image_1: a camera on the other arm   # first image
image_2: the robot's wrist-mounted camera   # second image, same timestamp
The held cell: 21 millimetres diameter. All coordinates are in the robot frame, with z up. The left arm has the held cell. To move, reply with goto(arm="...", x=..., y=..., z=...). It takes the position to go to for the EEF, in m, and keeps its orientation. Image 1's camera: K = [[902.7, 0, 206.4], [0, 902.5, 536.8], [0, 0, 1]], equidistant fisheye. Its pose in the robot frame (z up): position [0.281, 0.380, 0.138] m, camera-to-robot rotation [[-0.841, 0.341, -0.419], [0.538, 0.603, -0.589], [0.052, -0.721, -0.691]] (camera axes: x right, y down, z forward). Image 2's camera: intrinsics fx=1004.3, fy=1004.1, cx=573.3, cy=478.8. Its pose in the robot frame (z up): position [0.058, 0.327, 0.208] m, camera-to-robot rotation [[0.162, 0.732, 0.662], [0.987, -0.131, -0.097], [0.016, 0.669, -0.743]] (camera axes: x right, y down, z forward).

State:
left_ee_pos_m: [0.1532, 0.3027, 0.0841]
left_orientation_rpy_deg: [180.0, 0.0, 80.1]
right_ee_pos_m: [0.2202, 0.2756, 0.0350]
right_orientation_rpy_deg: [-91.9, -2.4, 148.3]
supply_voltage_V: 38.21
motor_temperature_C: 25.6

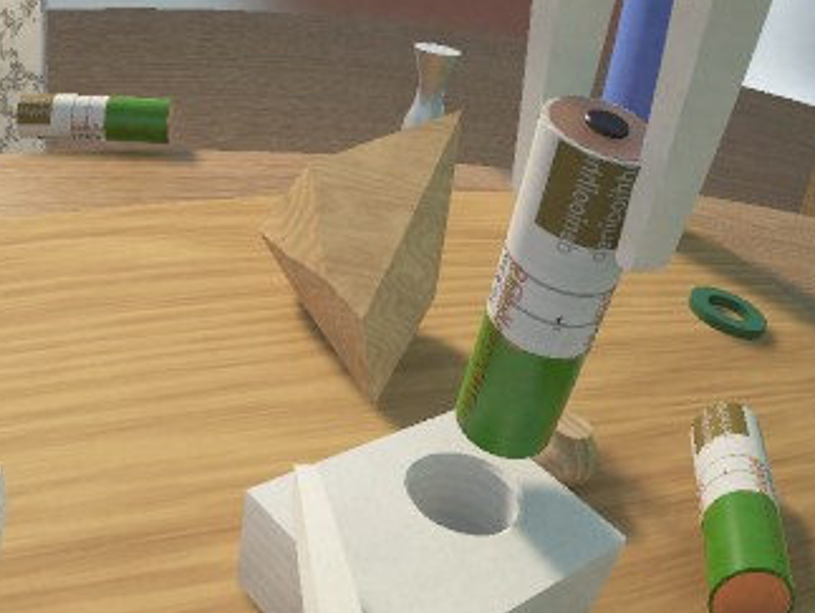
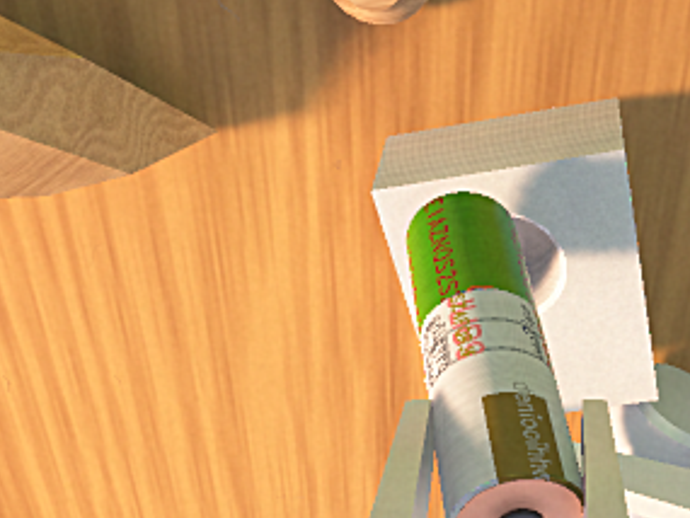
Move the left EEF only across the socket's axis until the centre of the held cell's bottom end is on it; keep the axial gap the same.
goto(arm="left", x=0.1668, y=0.3079, z=0.0841)
